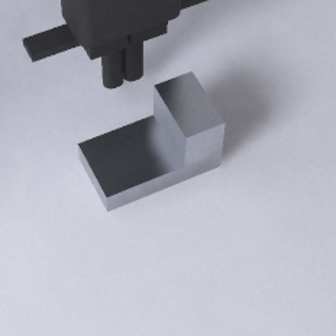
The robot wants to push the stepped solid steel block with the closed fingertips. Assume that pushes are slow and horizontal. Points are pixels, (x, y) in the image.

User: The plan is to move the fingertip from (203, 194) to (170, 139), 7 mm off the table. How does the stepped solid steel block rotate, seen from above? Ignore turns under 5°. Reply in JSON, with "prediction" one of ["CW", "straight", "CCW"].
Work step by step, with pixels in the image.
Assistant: In the image, it goes mostly up.
The center of mass is at (164, 141). Projected to the push's height, it's at (163, 150).
The push's line passes right of the center of mass.
Pushing up, right of the center of mass, turns it counterclockwise.
Answer: {"prediction": "CCW"}
